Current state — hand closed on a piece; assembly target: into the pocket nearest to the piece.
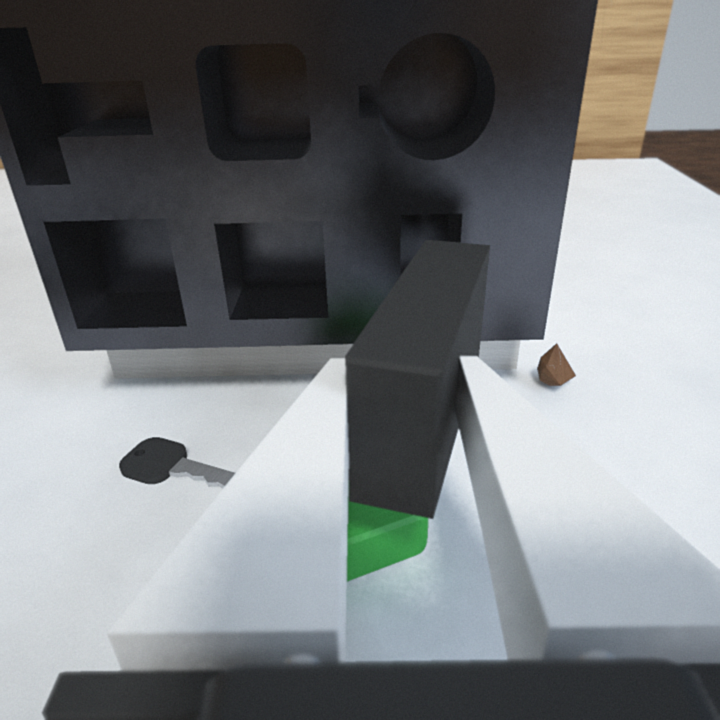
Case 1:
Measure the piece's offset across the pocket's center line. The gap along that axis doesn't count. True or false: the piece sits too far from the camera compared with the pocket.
True
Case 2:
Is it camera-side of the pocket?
No.
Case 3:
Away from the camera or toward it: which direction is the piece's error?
Away from the camera.
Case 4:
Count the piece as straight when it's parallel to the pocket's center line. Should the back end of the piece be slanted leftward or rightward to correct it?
It should be slanted rightward.
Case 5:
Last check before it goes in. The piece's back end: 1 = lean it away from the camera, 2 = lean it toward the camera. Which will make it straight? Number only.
1
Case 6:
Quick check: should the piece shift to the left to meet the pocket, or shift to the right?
It should shift to the left.
